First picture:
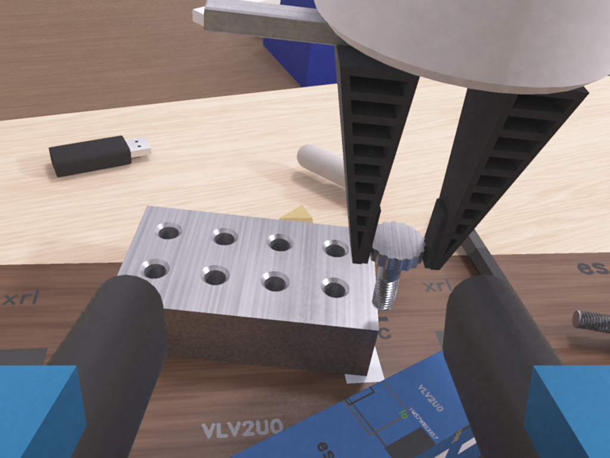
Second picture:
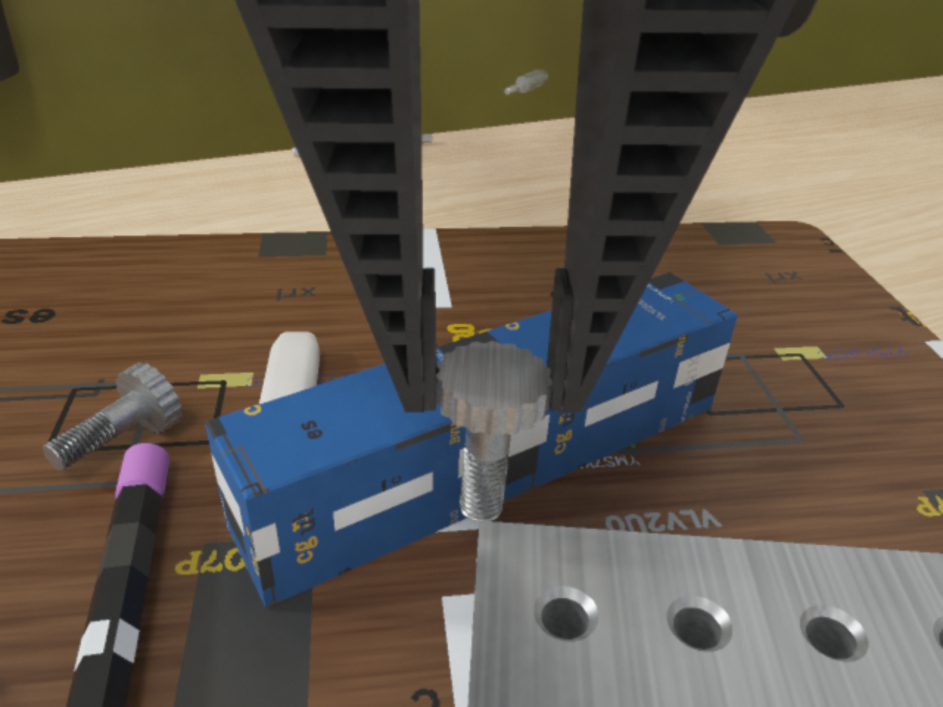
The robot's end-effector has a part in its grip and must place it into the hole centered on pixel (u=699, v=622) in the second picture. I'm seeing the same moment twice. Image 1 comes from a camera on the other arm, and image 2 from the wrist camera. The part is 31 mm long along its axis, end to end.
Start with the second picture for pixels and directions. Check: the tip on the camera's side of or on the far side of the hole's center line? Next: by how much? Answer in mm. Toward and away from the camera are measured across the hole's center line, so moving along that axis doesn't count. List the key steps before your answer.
The second picture: tip at [481, 507], hole at [699, 622]
The first picture: tip at [382, 303], hole at [275, 281]
Let g be the gap along the axis, d the offset away from the second picture's camera, and s the offset to the right in the second picture
s ≈ -41.9 mm
In the second picture it looks 3.1 mm out along the axis: 0.63 g + 0.76 d + 0.17 s = 3.1
In the first picture it looks -4.4 mm out along the axis: 0.72 g - 0.67 d + 0.17 s = -4.4
Solving: g = 9.2 mm, d = 5.8 mm
So: 5.8 mm to the far side
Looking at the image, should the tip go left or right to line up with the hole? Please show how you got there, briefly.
Tip at [481, 507], hole at [699, 622]
Gap along the axis ≈ 9.1 mm
Pushed straight in, it lands at [478, 540]
Its miss has a component of 232.1 px left
Scale that way ≈ 5.54 px/mm
Offset = 232.1 / 5.54 = 41.9 mm
So: Right
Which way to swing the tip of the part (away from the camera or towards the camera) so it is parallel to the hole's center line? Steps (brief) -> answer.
If it were straight, the part would be seen about 43° from end-on
It's seen about 45° from end-on
Its back end leans 45 - 43 = 2° away from the camera, so its tip points towards the camera
So: Away
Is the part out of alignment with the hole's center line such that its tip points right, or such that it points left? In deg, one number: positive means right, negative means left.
-1
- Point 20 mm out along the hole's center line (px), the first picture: [278, 242]
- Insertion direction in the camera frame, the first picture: [-0.10, 0.77, 0.63]
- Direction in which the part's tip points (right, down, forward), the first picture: [-0.07, 0.76, 0.65]
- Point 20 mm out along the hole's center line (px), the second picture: [725, 547]
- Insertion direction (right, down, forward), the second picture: [-0.04, 0.81, 0.58]
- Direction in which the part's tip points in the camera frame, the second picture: [-0.07, 0.83, 0.56]
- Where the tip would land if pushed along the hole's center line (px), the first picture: [377, 320]
